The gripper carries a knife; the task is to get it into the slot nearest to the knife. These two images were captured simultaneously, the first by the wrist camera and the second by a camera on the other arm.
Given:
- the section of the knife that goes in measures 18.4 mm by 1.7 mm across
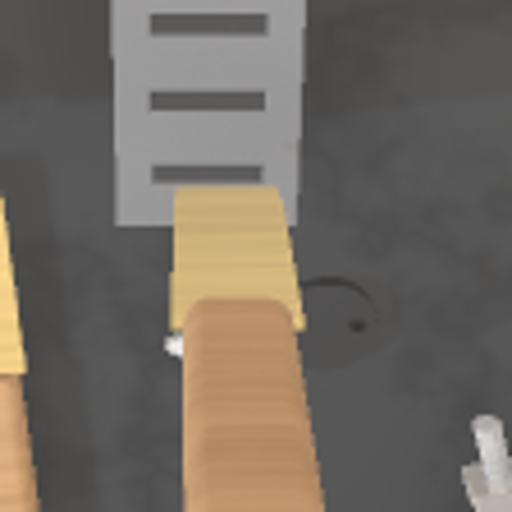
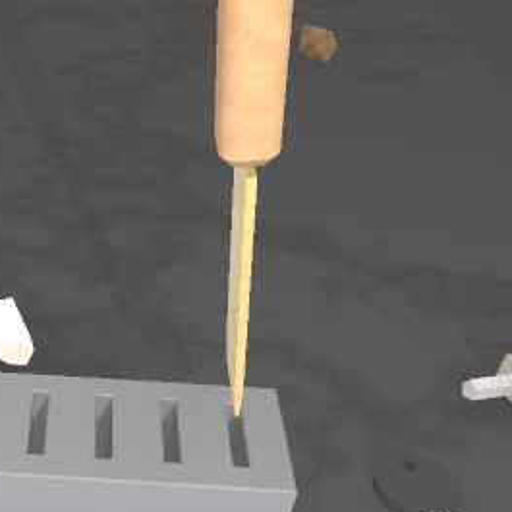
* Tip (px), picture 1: (226, 189)
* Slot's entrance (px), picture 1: (208, 175)
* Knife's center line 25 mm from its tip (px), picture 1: (231, 246)
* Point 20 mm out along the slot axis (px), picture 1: (210, 232)
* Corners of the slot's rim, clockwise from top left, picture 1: (152, 166), (264, 166), (263, 183), (152, 183)
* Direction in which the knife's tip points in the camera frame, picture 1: [0.00, -0.31, 0.95]
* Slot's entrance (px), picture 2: (237, 433)
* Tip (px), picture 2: (233, 389)
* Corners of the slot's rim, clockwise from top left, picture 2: (224, 402), (240, 403), (250, 466), (233, 465)
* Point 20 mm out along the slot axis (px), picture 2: (255, 361)
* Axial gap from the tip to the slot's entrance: 9.8 mm
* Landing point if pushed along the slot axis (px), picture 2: (224, 423)
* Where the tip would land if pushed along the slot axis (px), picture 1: (225, 163)
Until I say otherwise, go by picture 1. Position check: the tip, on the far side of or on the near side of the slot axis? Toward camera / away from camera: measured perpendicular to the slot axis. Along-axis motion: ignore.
Near side
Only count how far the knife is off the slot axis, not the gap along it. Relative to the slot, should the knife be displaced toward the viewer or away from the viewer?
Away from the viewer
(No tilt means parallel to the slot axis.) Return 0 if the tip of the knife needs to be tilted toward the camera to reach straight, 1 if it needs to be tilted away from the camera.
0
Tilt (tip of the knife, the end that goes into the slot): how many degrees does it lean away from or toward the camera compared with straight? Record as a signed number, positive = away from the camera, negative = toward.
8°
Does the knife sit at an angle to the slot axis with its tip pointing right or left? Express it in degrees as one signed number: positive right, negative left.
0
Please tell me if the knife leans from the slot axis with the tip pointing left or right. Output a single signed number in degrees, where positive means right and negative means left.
0
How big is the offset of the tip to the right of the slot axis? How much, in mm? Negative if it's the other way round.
3.2
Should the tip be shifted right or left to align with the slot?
Left
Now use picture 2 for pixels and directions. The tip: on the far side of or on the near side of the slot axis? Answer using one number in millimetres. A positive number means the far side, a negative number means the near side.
2.3
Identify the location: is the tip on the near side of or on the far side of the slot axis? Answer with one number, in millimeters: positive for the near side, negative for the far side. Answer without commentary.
-2.3
